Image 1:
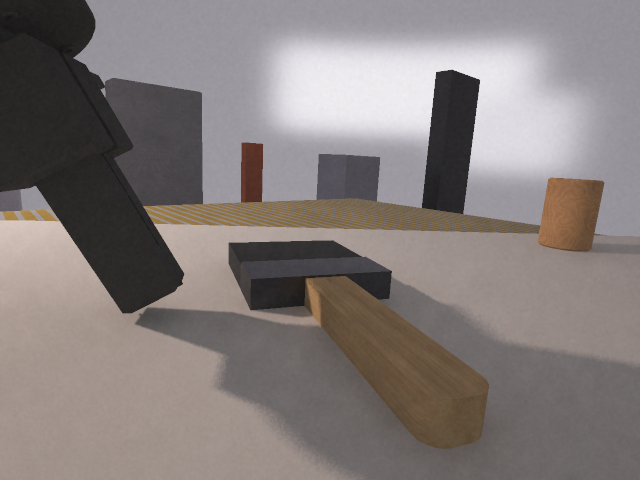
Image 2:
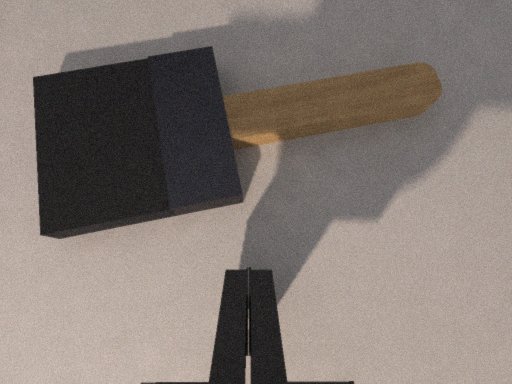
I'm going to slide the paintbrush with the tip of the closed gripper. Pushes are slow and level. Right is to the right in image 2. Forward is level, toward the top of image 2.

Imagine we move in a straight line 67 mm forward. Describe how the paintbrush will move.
It slides, and turns counterclockwise by about 25° (seen from above).

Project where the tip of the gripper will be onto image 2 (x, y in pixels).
(249, 118)

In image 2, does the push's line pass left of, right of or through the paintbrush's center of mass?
Right of it

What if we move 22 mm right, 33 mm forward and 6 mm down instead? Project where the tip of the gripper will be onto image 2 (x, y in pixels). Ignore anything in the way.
(305, 206)

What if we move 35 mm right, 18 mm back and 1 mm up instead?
(353, 350)

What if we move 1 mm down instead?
(248, 294)
